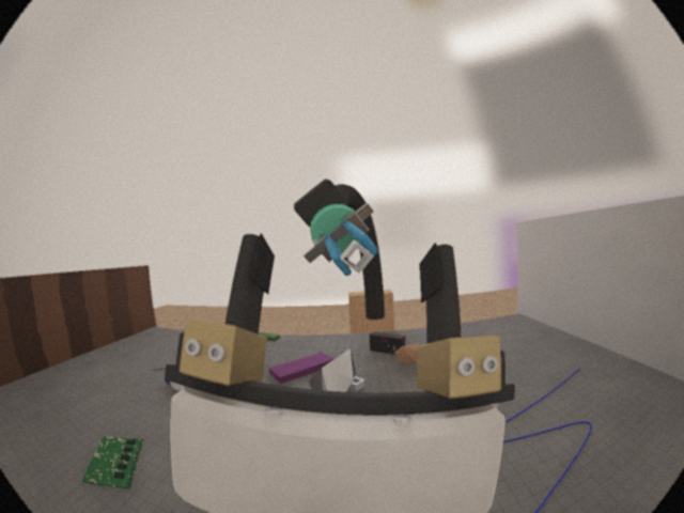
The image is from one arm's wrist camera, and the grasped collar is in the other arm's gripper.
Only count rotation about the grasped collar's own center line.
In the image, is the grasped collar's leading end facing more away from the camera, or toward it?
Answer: Toward
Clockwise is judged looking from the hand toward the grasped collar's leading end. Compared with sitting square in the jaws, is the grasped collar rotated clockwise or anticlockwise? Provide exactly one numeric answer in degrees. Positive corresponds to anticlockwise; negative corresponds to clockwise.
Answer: -13
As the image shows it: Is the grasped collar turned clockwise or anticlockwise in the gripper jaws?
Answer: Anticlockwise
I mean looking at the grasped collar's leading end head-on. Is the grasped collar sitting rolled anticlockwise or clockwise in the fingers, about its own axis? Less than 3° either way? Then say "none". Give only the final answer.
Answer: Anticlockwise
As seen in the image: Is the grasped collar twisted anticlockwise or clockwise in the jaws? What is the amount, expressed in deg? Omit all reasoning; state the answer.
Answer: Anticlockwise, 13°
